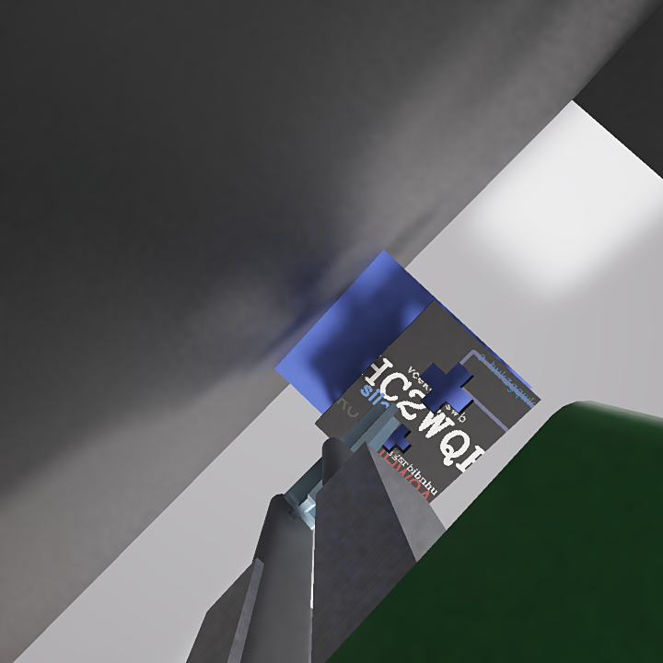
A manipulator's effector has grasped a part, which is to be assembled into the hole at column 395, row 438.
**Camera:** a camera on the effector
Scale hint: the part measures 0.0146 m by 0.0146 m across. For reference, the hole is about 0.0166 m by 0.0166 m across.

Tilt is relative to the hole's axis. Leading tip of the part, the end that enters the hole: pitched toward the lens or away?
Toward the lens

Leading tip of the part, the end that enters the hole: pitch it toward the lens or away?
Away

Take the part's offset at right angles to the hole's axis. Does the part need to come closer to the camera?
No.

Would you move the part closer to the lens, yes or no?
No

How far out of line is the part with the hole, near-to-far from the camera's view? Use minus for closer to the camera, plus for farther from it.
-18 mm

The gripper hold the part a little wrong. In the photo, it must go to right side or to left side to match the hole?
Right side

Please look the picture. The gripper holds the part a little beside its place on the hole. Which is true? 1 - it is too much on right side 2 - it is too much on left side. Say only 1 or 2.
2

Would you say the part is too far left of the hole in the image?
Yes

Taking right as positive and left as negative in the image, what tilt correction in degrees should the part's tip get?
-18°

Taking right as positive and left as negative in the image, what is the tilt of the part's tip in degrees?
18°
